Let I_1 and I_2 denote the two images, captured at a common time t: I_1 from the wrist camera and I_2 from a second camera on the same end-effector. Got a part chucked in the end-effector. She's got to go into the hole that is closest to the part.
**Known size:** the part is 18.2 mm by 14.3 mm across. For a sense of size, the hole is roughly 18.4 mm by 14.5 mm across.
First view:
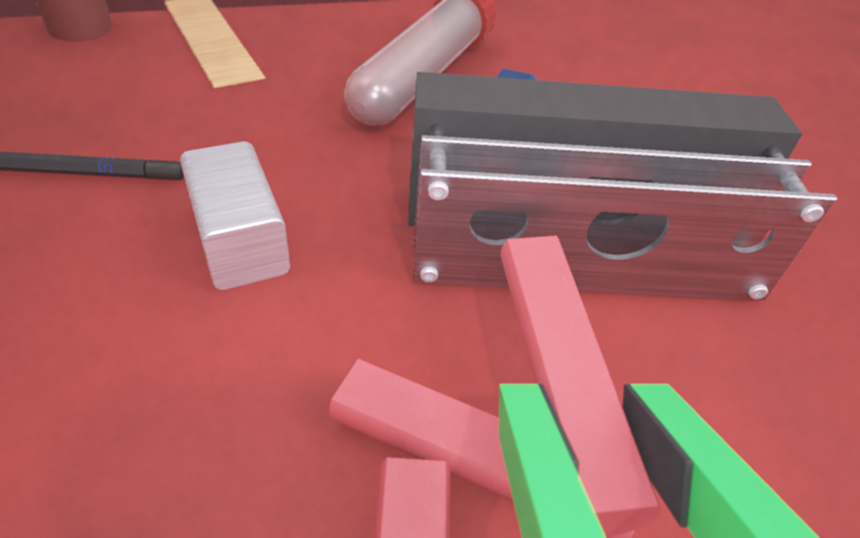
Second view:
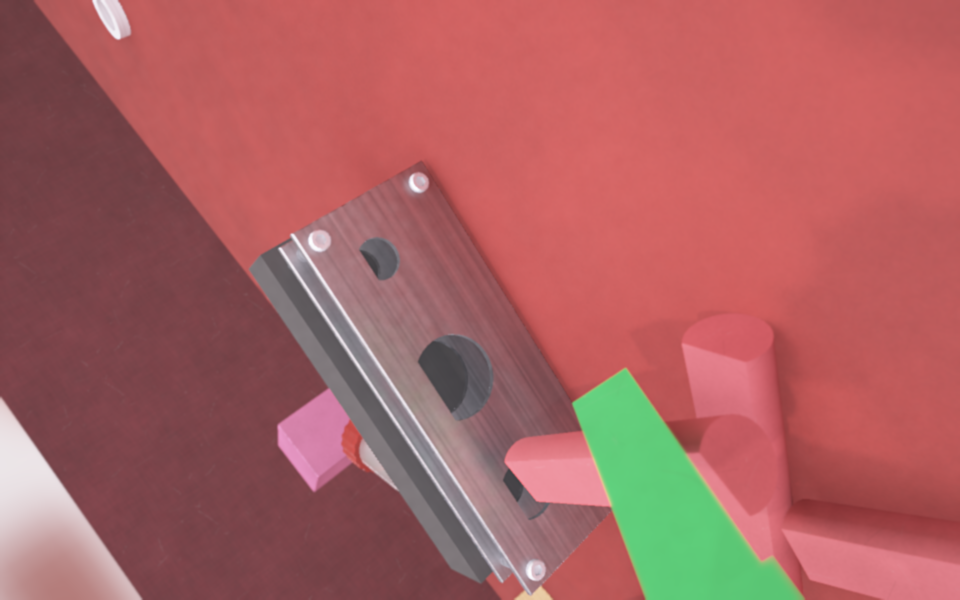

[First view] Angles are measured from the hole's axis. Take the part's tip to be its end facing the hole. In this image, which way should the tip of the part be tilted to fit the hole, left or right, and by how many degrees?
Right, 6 degrees
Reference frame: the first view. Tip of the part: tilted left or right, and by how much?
Left by 6°
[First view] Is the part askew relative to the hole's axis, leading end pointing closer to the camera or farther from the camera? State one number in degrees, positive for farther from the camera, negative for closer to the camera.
-1
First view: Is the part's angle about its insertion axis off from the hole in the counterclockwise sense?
Yes.
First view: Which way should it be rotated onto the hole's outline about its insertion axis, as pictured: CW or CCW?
CW
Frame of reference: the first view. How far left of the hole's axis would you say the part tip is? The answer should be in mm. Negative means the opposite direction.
-8
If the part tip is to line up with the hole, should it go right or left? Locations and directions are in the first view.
left
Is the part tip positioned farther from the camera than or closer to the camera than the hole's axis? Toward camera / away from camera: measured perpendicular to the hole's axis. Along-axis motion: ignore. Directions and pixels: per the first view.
farther
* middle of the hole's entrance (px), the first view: (498, 223)
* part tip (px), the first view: (530, 250)
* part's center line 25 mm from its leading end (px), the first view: (550, 312)
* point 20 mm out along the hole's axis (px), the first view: (504, 268)
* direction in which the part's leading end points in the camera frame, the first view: [-0.11, -0.71, 0.69]
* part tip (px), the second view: (532, 468)
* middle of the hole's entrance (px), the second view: (527, 489)
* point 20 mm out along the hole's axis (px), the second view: (564, 496)
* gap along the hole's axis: 12 mm
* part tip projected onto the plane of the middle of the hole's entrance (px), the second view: (512, 466)
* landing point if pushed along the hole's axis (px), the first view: (525, 225)
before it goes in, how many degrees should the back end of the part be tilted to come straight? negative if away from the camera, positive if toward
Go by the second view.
-5°
